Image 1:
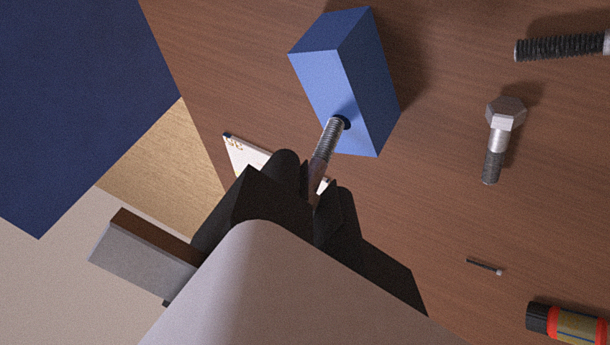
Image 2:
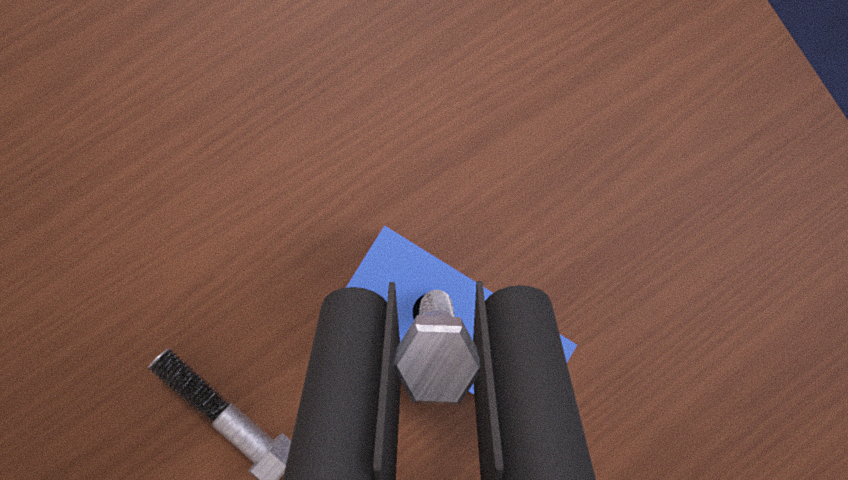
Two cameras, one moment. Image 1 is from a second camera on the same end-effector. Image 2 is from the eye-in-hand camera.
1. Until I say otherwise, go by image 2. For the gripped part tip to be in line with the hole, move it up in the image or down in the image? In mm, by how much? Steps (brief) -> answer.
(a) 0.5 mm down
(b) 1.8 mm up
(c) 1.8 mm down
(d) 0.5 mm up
Tip at (436, 305), hole at (431, 312)
Gap along the axis ≈ 0.7 mm
Pushed straight in, it lands at (436, 304)
Its miss has a component of 7.4 px up in the image
Scale that way ≈ 4.05 px/mm
Offset = 7.4 / 4.05 = 1.8 mm
Answer: c
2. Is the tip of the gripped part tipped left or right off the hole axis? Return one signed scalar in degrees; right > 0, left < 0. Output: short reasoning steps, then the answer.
Tip at (436, 305)
30 mm back along its center line: (437, 336)
If it were straight, that would be at (454, 320)
The difference has a component of 16.8 px left
At about 5.29 px/mm, that's 16.8 / 5.29 = 3.2 mm
Its back end leans asin(3.2 / 30) = 6° that way, so its tip points right
Answer: +6
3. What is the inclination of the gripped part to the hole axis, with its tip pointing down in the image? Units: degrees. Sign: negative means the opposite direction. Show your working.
Tip at (436, 305)
30 mm back along its center line: (437, 336)
If it were straight, that would be at (454, 320)
The difference has a component of 16.2 px down in the image
At about 5.35 px/mm, that's 16.2 / 5.35 = 3.0 mm
Its back end leans asin(3.0 / 30) = 6° that way, so its tip points up in the image
Answer: -6
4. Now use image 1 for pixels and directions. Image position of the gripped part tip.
(336, 123)
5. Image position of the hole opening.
(341, 122)
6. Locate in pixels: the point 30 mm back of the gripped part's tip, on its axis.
(313, 174)
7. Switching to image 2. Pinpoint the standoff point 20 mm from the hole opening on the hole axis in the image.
(441, 323)
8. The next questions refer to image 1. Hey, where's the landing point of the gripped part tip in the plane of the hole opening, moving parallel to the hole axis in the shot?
(337, 121)
